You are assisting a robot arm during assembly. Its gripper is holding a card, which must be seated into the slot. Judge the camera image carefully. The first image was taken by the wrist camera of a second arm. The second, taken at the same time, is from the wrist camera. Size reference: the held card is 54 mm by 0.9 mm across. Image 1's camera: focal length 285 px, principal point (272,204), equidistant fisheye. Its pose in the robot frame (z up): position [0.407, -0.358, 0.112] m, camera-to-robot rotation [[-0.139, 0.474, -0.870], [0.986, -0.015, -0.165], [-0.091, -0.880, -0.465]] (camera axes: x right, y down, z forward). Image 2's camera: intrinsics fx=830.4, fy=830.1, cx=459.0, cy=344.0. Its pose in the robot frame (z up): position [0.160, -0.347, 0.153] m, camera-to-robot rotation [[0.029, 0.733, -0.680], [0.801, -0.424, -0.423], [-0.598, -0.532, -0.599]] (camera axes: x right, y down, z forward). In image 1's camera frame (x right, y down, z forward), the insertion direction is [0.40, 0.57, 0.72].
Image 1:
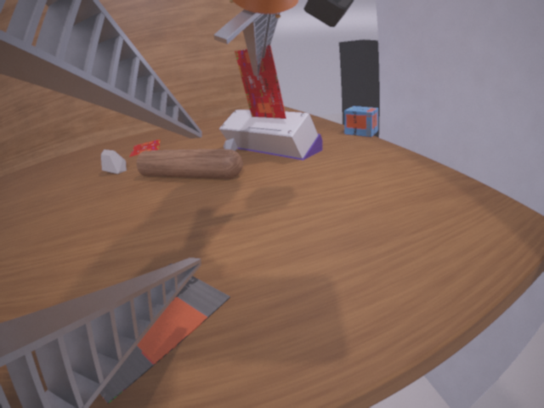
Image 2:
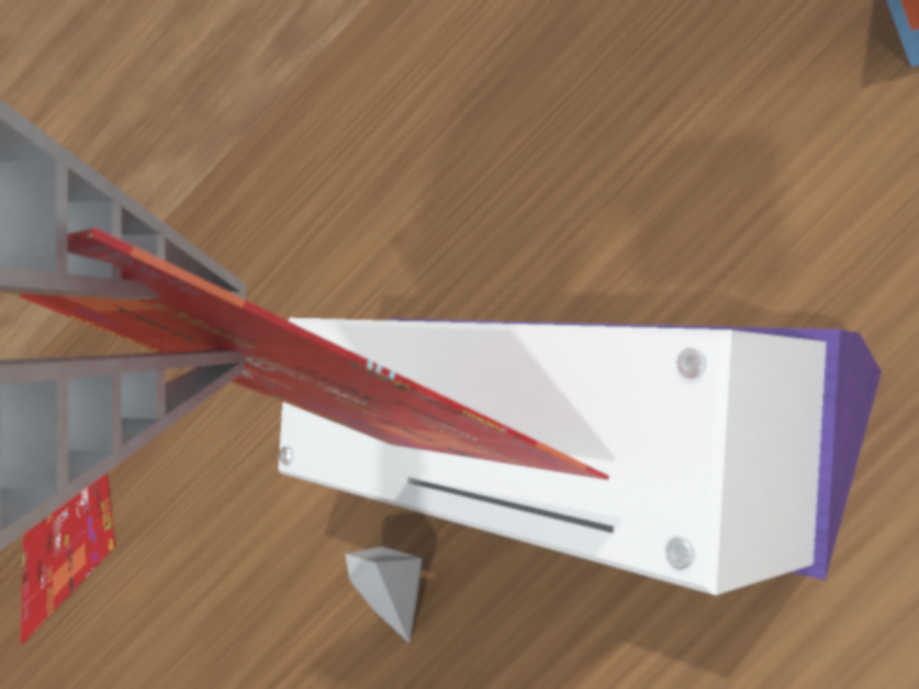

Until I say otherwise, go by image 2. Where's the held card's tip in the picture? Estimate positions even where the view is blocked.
(486,458)
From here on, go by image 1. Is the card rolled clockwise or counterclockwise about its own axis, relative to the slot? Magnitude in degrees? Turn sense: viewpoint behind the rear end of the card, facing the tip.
counterclockwise, 1°
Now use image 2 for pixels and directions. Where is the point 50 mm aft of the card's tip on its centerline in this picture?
(260,361)
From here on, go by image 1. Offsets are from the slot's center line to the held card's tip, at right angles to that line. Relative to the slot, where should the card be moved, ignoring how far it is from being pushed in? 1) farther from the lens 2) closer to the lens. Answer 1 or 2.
2
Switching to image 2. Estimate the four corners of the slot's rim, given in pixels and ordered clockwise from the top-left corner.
(410,477), (609,524), (608,532), (410,483)
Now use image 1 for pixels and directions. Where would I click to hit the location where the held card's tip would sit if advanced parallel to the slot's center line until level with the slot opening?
(271,123)
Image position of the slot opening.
(263,128)
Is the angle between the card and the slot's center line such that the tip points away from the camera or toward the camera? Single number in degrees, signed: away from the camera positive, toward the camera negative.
-12
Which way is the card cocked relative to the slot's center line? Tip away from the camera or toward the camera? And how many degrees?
toward, 12°
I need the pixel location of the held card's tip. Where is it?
(268,117)
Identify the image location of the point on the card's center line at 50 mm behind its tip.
(258,78)
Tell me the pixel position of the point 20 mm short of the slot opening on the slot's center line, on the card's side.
(256,116)
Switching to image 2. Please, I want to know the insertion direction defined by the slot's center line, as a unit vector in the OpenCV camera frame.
[0.72, 0.05, 0.69]
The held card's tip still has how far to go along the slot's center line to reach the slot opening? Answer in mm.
9.7 mm
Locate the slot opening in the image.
(498,501)
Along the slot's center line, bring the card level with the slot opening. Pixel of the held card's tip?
(522,456)
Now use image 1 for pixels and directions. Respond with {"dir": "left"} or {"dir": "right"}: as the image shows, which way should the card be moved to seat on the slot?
{"dir": "left"}
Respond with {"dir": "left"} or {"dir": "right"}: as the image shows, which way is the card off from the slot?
{"dir": "right"}
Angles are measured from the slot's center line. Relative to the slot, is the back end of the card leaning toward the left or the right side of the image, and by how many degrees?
Toward the right side, 15 degrees
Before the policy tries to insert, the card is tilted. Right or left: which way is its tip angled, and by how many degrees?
Left, 15 degrees
